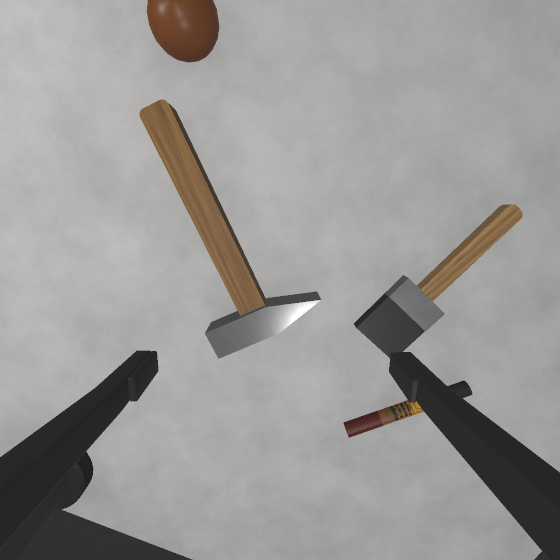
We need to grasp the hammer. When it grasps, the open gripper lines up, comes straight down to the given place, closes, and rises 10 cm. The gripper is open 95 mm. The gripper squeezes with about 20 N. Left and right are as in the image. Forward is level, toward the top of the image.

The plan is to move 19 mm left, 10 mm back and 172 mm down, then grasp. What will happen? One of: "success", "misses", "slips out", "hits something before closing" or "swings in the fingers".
swings in the fingers

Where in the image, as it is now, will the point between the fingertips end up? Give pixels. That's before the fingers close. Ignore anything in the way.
(255, 283)

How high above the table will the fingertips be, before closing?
17 mm

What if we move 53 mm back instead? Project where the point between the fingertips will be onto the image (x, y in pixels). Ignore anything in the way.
(274, 468)

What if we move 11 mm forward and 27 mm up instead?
(273, 370)

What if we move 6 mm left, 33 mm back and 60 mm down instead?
(264, 362)

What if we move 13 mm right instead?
(305, 361)

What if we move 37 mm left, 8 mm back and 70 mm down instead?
(217, 319)

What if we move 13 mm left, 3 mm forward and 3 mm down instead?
(242, 353)

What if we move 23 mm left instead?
(219, 361)

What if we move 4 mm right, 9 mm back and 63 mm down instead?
(281, 324)
